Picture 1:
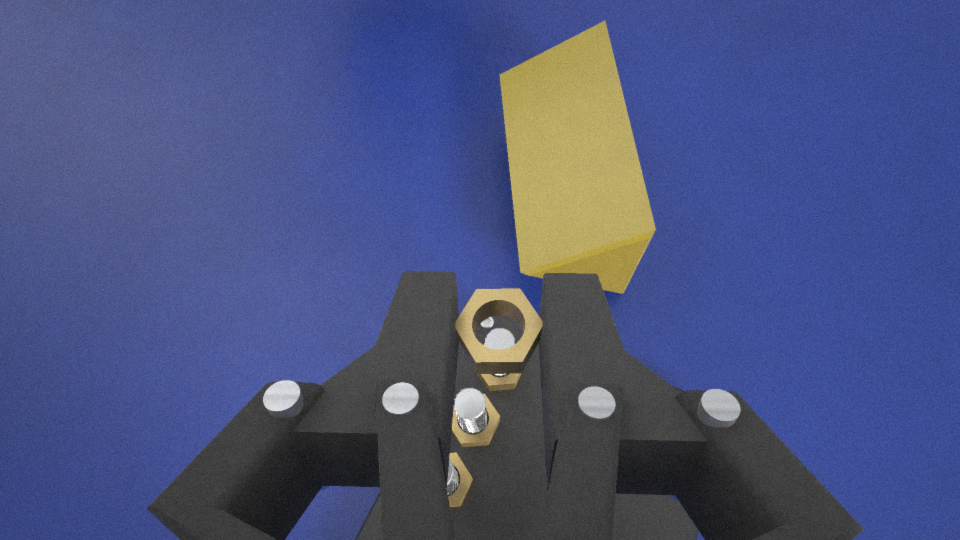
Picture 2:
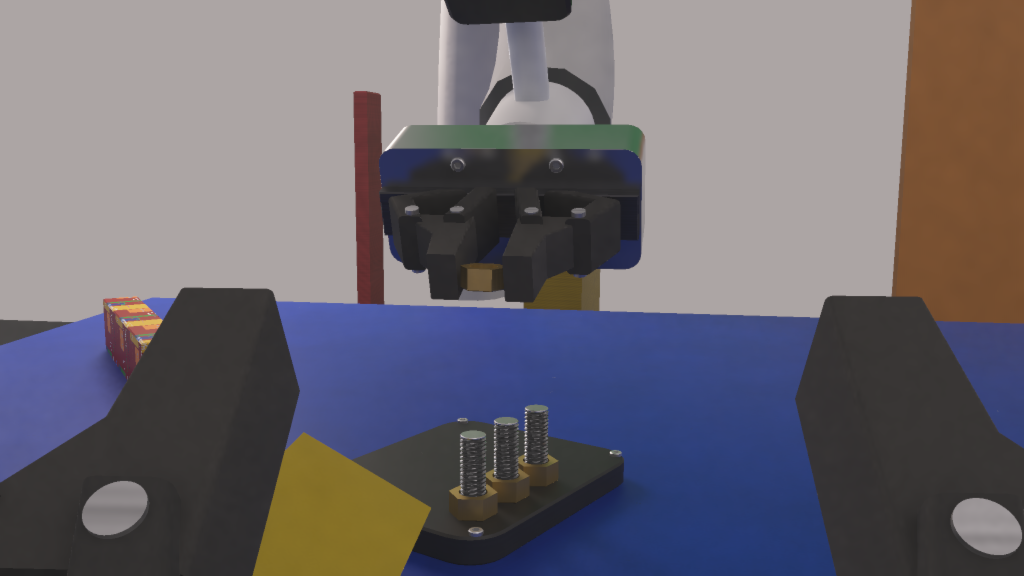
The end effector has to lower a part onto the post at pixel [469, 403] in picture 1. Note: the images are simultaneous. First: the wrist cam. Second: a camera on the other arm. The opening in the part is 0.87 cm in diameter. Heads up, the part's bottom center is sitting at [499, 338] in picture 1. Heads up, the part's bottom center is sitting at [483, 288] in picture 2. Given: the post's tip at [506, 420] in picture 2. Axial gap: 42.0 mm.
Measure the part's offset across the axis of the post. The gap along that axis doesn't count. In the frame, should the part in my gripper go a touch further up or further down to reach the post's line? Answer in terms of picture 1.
down
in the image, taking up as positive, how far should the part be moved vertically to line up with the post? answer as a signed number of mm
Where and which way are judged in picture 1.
-1.6 mm
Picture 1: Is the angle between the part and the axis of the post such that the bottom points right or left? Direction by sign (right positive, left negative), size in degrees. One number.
1
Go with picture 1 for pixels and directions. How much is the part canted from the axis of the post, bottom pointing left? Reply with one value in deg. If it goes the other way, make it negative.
-1
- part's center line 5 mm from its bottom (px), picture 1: [498, 328]
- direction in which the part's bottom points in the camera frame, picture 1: [0.05, 0.46, 0.89]
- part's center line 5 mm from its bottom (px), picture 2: [483, 272]
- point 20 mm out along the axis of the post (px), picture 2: [506, 358]
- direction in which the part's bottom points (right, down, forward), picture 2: [-0.02, 0.99, 0.17]
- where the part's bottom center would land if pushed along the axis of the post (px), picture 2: [483, 420]
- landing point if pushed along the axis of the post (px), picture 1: [498, 396]
